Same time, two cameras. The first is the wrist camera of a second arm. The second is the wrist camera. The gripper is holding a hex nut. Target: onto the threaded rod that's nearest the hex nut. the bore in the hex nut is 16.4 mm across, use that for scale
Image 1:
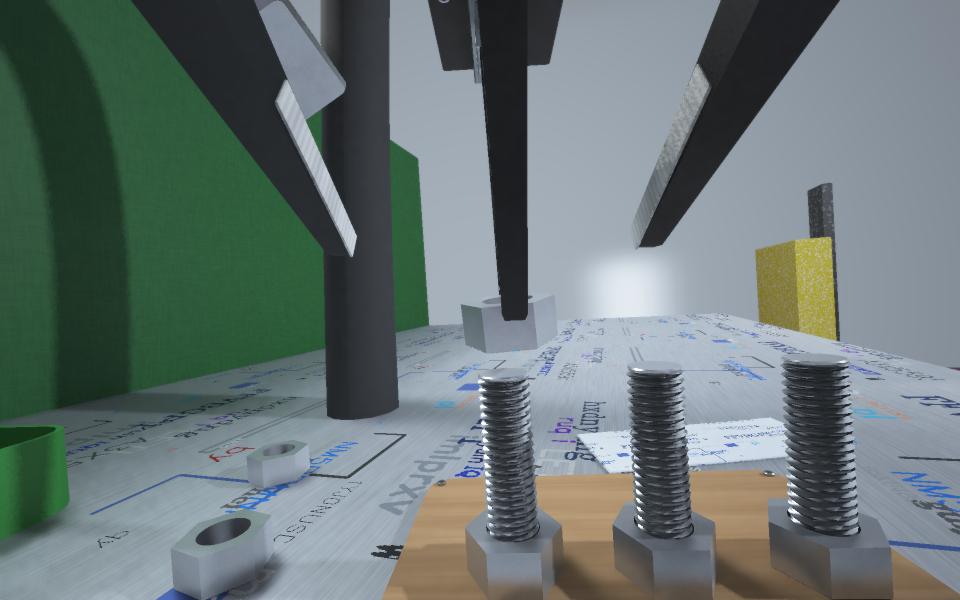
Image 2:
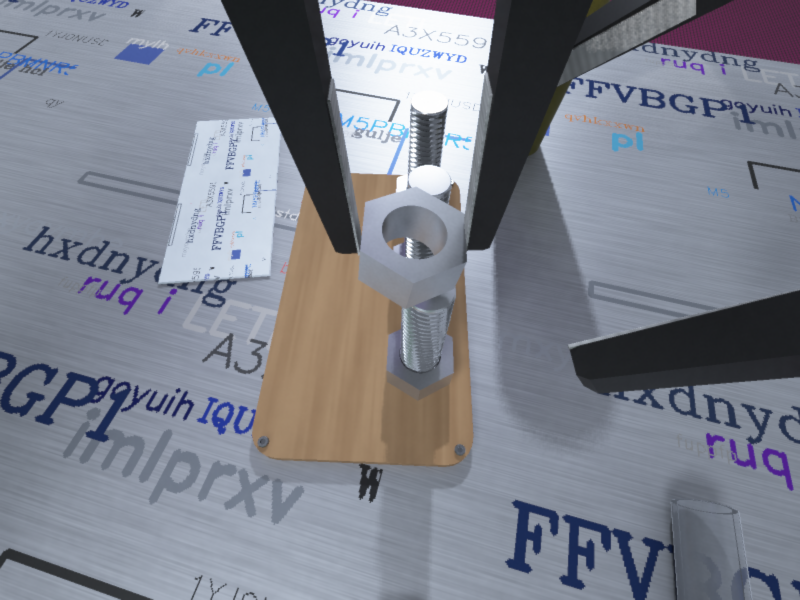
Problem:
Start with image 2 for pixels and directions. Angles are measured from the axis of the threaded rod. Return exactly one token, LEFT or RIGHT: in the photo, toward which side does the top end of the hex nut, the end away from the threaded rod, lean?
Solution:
RIGHT

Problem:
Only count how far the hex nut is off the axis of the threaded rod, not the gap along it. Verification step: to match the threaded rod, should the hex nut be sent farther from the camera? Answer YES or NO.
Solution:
NO

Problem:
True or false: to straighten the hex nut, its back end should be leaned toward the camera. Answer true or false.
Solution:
false

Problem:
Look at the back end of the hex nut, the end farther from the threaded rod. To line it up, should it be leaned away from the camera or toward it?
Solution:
Away

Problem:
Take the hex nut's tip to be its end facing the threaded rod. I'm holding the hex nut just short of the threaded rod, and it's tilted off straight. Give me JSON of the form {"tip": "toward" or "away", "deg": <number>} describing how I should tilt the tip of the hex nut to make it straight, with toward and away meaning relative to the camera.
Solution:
{"tip": "toward", "deg": 2}

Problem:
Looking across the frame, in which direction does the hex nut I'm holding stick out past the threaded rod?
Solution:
To the left.
